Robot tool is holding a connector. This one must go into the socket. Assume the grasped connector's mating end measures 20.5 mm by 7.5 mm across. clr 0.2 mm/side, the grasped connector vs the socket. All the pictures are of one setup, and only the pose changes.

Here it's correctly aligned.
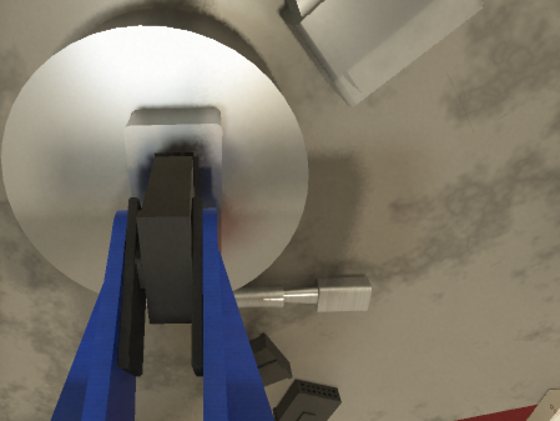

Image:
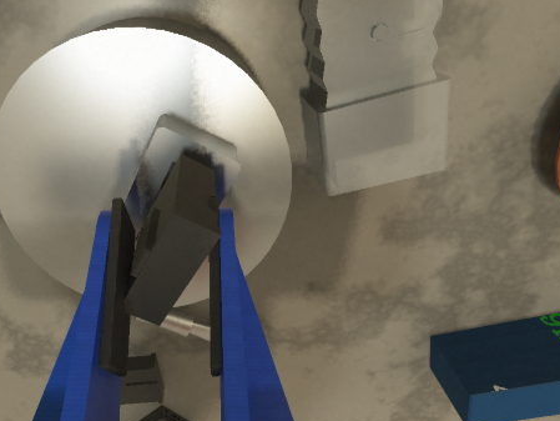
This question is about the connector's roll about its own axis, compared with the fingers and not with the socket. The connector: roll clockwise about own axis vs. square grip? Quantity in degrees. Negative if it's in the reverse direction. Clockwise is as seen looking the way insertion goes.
29

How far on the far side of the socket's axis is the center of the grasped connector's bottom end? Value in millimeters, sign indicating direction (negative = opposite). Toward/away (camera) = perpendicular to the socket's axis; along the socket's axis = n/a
-3.3

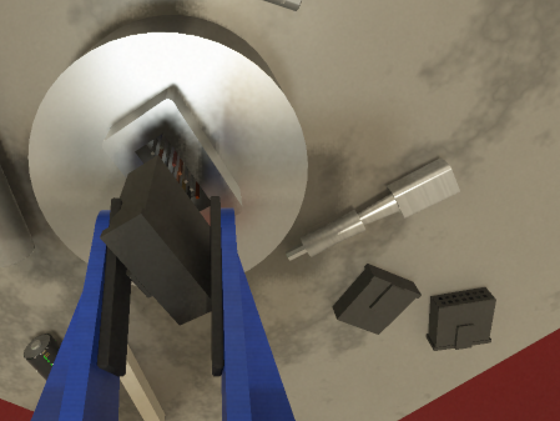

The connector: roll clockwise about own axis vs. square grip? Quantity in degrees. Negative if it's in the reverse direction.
-31

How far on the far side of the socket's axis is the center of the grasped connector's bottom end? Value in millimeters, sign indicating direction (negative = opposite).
0.0

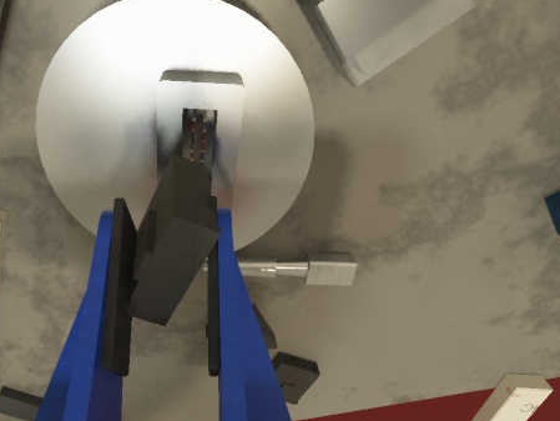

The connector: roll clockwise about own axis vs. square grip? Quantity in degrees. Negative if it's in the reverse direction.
27

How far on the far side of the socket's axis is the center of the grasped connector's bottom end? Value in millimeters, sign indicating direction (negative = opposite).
4.3

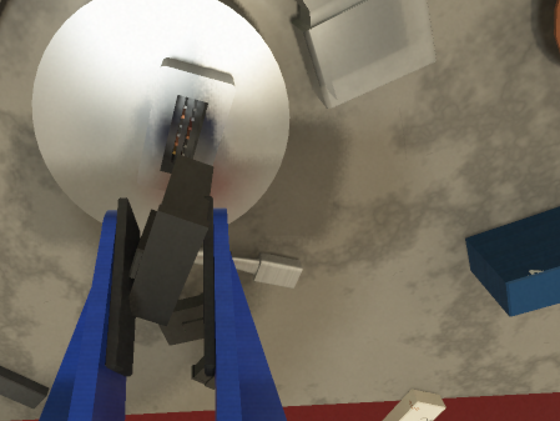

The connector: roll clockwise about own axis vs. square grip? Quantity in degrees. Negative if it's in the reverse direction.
20

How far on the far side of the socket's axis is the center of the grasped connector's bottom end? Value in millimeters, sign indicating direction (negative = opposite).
3.6

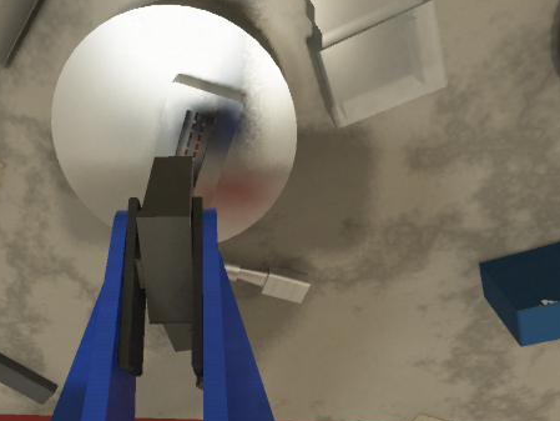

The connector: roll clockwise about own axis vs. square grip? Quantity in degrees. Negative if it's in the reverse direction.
0

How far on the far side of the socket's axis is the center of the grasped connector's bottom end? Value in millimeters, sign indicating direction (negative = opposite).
-0.2

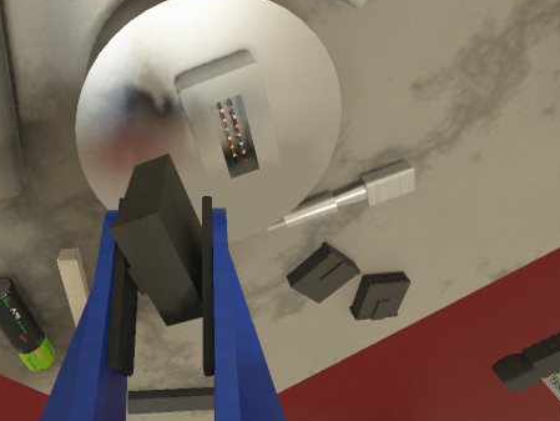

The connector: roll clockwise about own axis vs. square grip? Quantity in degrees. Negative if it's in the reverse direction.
-20

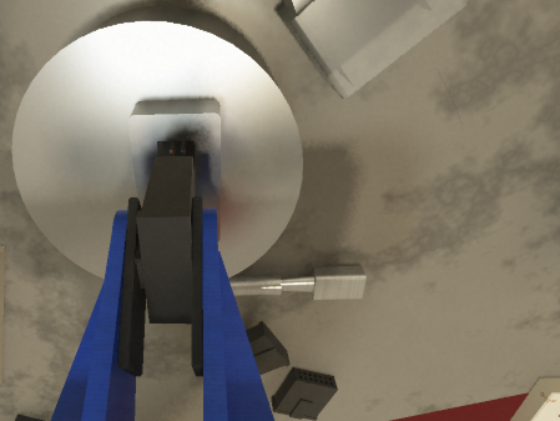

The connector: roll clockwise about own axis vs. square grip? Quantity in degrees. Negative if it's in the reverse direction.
0

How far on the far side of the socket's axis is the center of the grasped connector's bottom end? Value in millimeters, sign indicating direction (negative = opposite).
0.0
